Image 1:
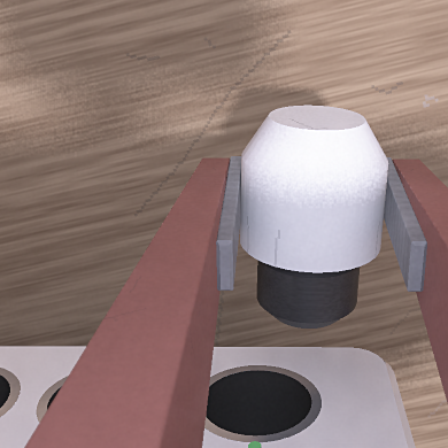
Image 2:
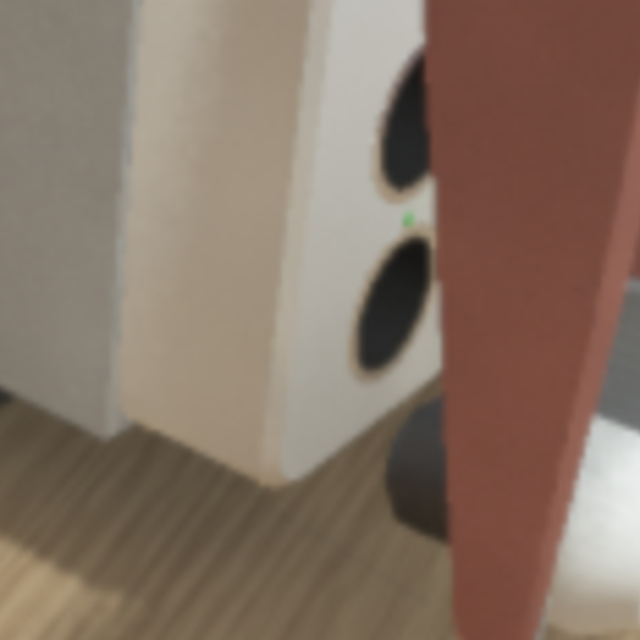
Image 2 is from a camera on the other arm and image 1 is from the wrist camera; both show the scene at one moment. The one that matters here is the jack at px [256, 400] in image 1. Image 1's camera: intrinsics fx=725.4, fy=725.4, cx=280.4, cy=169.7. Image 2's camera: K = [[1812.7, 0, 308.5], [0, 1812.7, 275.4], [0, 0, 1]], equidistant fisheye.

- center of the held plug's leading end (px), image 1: [306, 310]
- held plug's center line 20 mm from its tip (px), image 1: [311, 208]
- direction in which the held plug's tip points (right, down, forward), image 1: [-0.04, 0.94, 0.33]
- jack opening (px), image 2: [395, 303]
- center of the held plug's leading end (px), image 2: [413, 449]
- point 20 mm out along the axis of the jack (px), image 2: [532, 361]
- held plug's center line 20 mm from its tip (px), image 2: [552, 510]
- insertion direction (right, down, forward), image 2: [-0.82, -0.35, 0.45]
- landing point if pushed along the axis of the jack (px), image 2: [345, 419]
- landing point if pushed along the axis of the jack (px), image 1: [305, 358]
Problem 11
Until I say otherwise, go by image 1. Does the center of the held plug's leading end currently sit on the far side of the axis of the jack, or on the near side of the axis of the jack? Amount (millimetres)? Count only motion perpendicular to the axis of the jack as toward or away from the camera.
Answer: far side, 13.4 mm
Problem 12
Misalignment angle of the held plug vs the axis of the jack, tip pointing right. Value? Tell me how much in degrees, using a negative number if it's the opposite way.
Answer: -1.8
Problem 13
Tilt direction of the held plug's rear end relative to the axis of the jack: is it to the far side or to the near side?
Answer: near side
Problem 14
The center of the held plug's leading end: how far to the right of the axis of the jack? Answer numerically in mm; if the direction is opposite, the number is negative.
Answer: 8.5
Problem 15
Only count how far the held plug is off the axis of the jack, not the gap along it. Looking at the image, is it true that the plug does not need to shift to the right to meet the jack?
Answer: Yes
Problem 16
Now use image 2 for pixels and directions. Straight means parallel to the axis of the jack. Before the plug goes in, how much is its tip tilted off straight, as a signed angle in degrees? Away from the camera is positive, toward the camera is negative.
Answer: +2.7°
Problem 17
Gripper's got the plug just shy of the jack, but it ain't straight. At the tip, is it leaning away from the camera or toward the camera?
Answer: Away
